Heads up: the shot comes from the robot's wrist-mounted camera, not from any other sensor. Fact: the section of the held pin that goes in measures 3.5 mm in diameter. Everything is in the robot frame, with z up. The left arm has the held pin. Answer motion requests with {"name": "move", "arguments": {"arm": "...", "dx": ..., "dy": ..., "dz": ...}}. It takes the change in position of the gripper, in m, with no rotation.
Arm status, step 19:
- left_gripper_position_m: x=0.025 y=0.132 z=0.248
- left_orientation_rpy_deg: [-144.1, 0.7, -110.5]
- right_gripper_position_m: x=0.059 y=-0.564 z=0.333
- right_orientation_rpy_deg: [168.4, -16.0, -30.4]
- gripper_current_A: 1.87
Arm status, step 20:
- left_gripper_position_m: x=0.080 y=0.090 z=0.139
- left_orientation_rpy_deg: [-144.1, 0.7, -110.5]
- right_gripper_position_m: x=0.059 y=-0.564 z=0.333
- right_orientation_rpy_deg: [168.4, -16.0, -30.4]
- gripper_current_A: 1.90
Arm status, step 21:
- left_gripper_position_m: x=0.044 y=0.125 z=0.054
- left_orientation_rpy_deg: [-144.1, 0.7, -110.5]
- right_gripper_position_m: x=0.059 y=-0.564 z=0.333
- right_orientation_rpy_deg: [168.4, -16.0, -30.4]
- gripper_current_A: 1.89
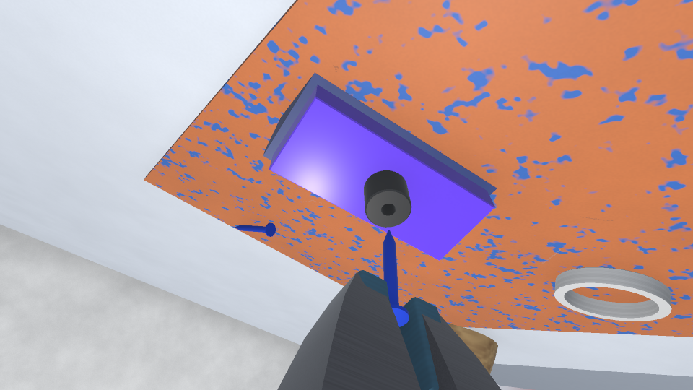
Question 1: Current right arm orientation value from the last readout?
[168.4, -16.0, -30.4]
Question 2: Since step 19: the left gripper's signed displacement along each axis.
x=0.019 y=-0.007 z=-0.194
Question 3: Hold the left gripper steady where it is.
{"name": "move", "arguments": {"arm": "left", "dx": 0.000, "dy": 0.000, "dz": 0.000}}
